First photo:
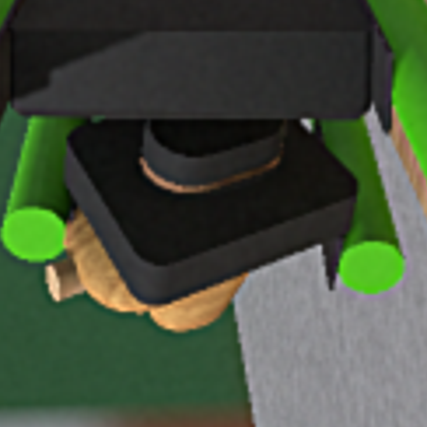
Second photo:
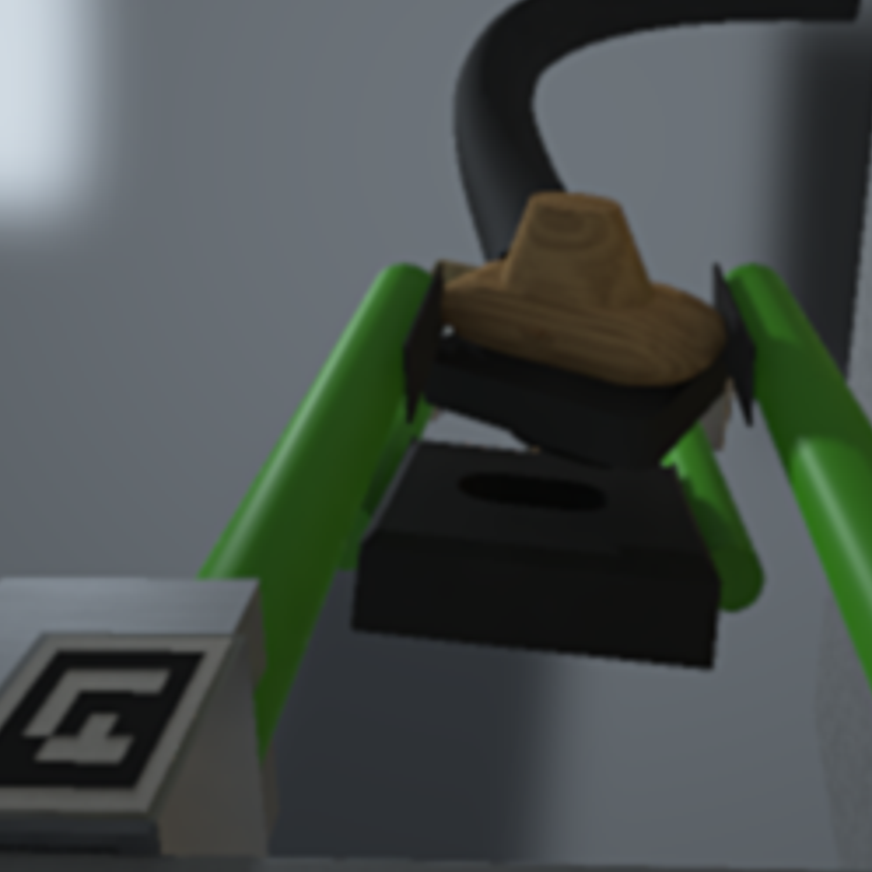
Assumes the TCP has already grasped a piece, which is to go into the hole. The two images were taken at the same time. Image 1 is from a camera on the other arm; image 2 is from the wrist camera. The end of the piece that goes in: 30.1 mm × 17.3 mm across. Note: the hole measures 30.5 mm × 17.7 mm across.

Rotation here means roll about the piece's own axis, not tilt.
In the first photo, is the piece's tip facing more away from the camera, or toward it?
Toward

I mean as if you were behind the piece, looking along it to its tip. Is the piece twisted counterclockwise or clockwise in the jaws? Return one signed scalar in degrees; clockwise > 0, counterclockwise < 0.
30
